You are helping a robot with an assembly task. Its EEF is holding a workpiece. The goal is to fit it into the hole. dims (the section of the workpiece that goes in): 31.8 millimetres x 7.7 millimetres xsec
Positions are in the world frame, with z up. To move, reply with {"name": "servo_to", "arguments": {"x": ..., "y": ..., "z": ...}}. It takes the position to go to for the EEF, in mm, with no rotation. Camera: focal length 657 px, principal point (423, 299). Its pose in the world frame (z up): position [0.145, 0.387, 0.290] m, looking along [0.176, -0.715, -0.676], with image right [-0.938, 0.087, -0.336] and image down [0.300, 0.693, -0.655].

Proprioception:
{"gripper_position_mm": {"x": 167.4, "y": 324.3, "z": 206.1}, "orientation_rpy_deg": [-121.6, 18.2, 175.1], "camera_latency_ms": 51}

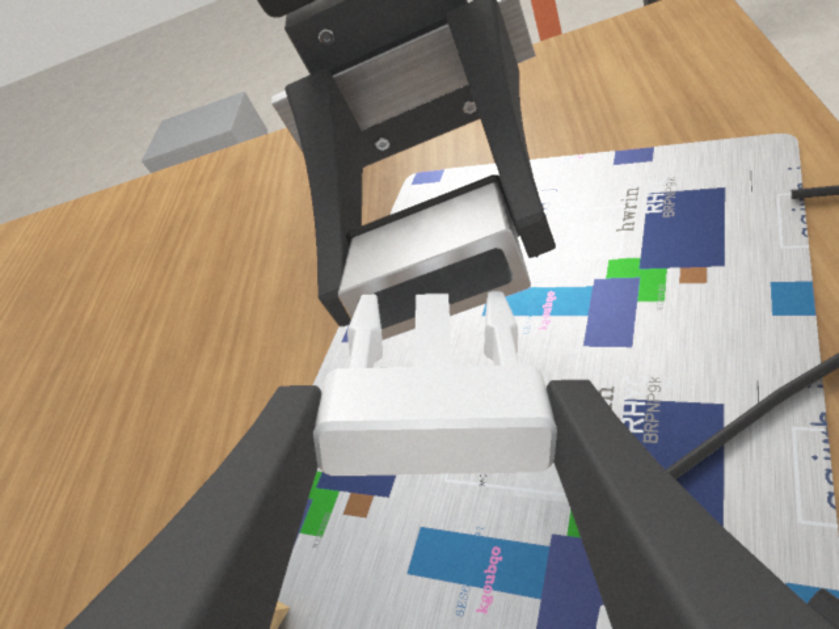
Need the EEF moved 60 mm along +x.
{"name": "servo_to", "arguments": {"x": 227.4, "y": 324.3, "z": 206.1}}
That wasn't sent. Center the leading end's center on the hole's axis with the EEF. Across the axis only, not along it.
{"name": "servo_to", "arguments": {"x": 166.7, "y": 324.1, "z": 206.9}}
